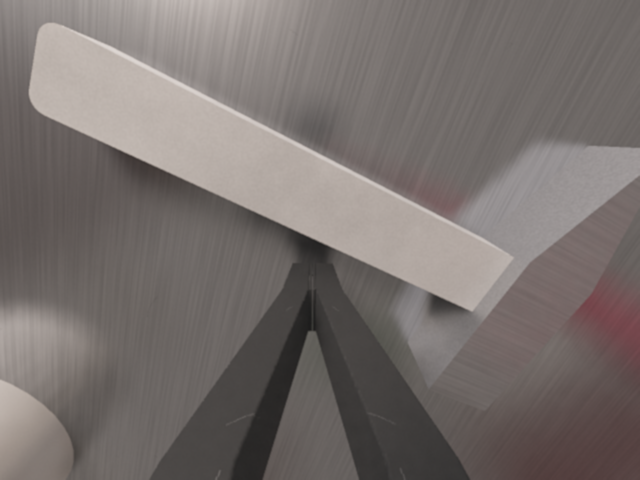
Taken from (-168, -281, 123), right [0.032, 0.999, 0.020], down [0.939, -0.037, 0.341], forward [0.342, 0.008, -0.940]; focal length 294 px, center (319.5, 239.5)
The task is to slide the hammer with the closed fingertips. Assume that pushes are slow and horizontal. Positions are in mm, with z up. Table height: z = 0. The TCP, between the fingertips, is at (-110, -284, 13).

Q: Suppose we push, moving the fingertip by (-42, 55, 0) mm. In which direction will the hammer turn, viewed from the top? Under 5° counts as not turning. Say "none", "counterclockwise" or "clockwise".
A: clockwise

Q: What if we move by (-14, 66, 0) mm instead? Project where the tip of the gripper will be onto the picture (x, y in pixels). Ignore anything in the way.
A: (476, 246)

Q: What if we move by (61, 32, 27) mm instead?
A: (398, 445)

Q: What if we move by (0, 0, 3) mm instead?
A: (312, 286)

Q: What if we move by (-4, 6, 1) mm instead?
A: (327, 274)

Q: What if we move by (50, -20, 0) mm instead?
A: (275, 377)

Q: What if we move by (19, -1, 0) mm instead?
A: (311, 321)
